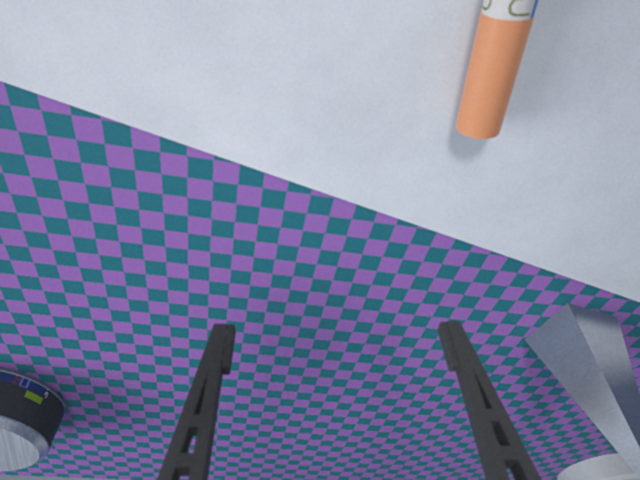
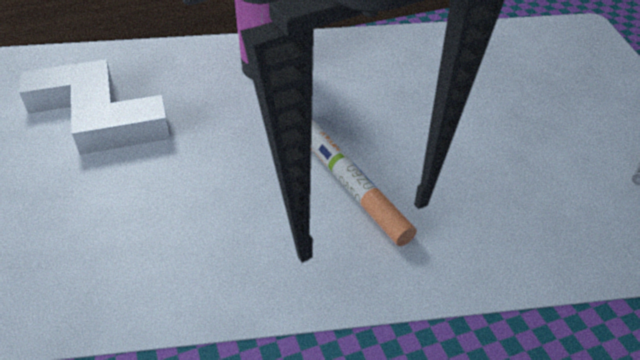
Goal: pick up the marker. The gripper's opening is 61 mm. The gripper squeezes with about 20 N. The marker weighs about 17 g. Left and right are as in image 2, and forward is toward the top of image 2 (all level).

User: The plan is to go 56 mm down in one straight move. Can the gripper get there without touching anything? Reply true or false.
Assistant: true
